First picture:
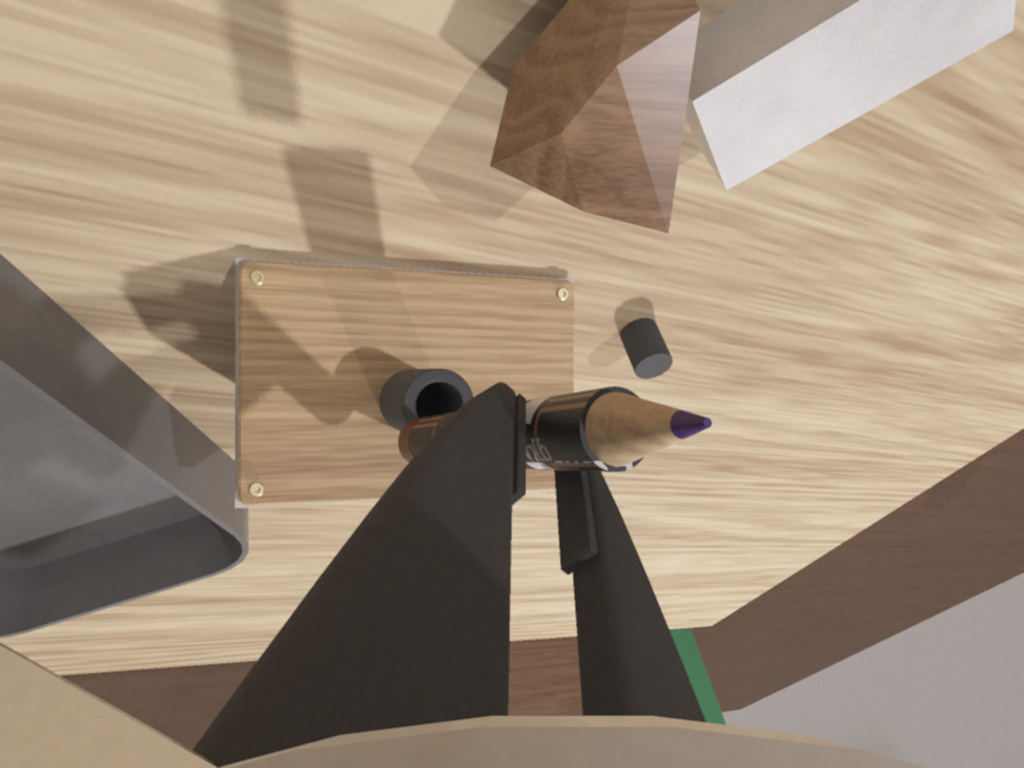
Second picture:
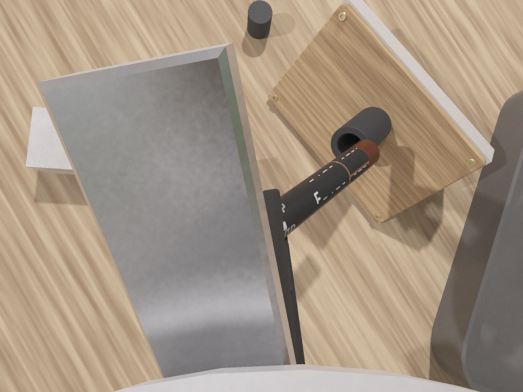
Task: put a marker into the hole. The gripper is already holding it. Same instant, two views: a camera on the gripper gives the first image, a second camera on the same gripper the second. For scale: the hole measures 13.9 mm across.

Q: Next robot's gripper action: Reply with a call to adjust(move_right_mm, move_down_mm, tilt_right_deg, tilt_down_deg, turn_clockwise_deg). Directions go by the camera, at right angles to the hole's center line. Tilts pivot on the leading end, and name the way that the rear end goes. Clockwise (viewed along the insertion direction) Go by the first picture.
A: adjust(7.5, -9.6, -5, 6, 0)
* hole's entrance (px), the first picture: (439, 405)
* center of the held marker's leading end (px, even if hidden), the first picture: (419, 442)
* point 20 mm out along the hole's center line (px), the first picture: (459, 408)
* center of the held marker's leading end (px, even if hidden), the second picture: (367, 151)
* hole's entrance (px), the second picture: (349, 146)
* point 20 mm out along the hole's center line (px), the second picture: (333, 160)
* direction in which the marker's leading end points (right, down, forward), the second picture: [0.65, -0.43, 0.63]
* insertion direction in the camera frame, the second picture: [0.55, -0.44, 0.71]
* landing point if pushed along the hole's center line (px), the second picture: (372, 146)
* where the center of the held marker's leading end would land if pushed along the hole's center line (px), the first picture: (413, 439)

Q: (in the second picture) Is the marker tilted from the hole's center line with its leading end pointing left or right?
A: right

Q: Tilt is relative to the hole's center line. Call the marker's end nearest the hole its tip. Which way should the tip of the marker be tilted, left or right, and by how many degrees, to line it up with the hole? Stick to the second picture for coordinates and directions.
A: Left, 7 degrees
